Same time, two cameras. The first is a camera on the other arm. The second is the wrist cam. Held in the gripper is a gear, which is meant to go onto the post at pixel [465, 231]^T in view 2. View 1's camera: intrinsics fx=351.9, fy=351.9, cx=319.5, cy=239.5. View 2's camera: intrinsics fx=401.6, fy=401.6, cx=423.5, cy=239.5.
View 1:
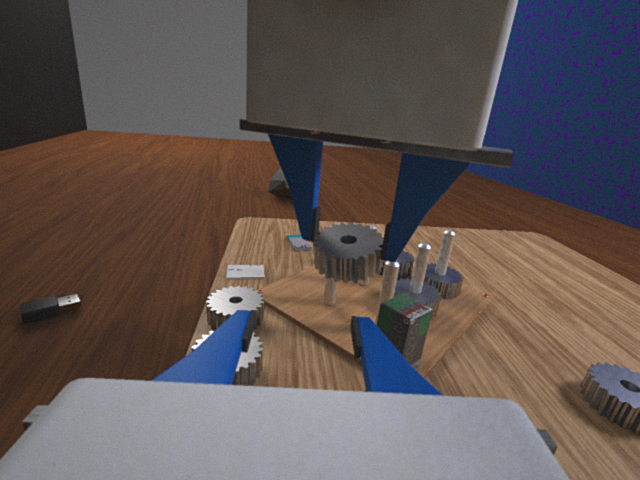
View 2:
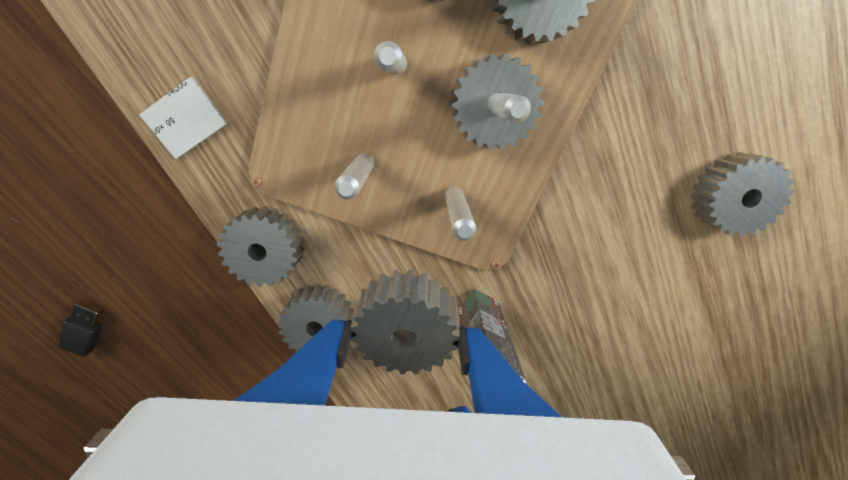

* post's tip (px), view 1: [392, 261]
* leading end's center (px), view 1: [348, 261]
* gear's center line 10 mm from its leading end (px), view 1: [348, 247]
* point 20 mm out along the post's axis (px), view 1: [398, 231]
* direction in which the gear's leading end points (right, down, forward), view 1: [0.04, 0.85, 0.52]
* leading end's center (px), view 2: [407, 309]
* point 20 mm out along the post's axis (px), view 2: [471, 252]
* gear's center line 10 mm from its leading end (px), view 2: [405, 328]
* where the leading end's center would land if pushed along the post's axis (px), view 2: [408, 301]
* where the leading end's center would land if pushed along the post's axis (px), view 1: [347, 271]
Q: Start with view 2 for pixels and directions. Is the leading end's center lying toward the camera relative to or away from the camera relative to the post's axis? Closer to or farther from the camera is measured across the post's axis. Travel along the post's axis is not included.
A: away
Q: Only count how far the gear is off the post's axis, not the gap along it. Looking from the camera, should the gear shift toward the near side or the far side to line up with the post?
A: Near side
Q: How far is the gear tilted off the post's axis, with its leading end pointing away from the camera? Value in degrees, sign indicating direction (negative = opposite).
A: -12
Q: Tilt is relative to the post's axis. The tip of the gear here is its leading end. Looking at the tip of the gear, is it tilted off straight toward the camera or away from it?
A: Toward
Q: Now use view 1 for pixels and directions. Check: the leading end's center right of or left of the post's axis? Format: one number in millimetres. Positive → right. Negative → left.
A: -25.9
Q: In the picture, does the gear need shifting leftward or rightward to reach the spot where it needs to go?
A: It needs shifting rightward.
